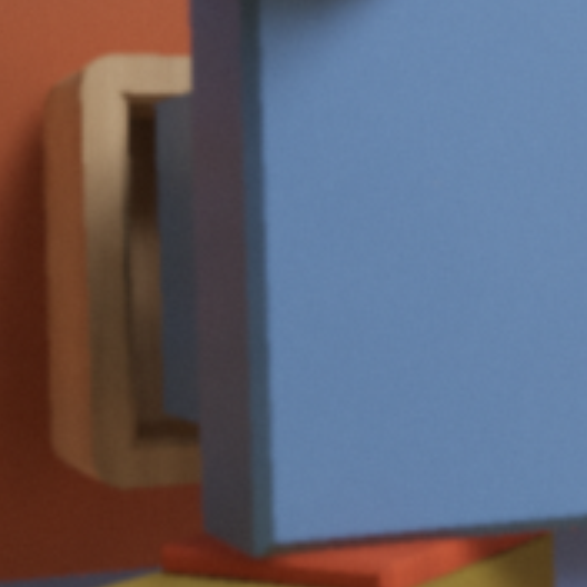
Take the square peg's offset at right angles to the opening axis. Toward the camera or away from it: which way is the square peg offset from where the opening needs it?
Away
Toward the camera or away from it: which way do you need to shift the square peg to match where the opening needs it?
Toward
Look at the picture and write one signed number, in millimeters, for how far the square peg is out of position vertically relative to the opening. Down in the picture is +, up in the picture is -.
-1 mm
